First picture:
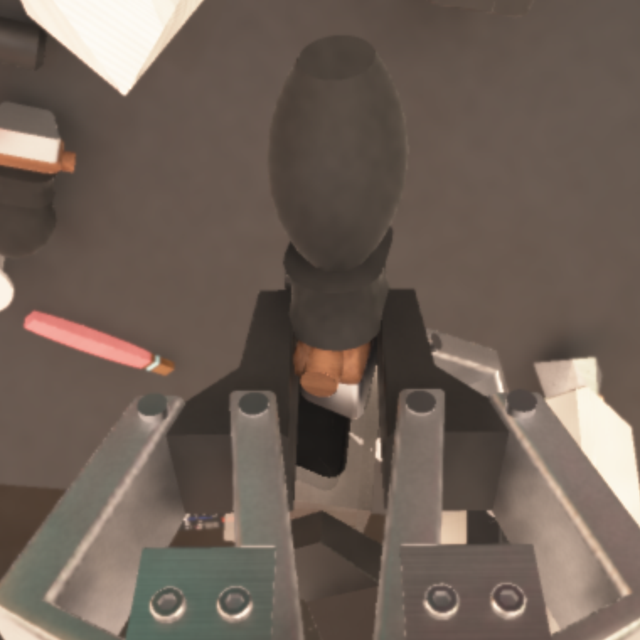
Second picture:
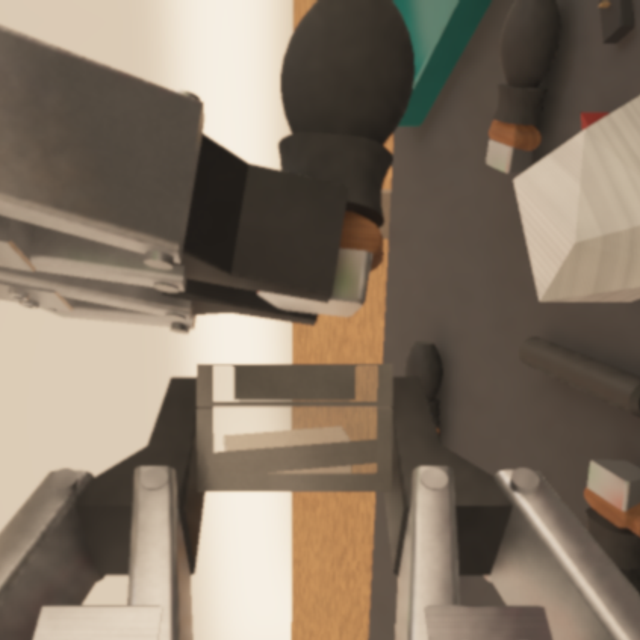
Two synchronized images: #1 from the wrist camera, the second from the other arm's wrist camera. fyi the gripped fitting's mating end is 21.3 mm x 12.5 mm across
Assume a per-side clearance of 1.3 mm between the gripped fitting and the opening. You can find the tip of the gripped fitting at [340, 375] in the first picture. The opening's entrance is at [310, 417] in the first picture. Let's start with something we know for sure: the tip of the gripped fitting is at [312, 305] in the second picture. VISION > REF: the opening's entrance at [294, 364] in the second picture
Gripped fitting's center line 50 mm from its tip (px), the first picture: [338, 147]
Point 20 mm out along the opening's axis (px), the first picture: [321, 361]
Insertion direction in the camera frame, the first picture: [-0.14, 0.59, 0.80]
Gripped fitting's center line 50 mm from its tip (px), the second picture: [348, 66]
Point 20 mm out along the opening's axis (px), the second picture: [294, 265]
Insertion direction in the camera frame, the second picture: [0.00, 1.00, 0.06]
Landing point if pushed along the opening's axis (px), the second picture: [312, 364]
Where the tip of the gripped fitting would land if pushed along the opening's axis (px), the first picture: [333, 406]

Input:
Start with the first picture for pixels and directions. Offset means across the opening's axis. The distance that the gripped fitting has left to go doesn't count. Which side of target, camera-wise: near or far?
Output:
Far.

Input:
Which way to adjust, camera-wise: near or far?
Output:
Near.

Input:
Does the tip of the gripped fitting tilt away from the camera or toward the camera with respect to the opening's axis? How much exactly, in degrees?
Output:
Toward, 8°

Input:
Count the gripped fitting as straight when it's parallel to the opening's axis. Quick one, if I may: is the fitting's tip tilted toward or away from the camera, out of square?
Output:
Toward

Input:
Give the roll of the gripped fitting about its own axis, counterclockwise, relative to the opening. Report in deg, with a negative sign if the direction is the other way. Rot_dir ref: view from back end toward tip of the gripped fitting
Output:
-8

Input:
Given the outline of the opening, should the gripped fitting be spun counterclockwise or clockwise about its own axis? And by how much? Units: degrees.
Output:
Counterclockwise, 8°

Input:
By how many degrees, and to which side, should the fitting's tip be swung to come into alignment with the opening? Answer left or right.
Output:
10 degrees, left

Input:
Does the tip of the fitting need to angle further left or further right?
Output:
Further left

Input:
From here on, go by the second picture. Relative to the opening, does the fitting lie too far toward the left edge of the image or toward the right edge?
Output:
It lies too far toward the right edge.

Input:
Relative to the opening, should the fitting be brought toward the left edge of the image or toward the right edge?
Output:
It should be brought toward the left edge.

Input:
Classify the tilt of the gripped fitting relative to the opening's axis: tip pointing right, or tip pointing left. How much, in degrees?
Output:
Left, 9°
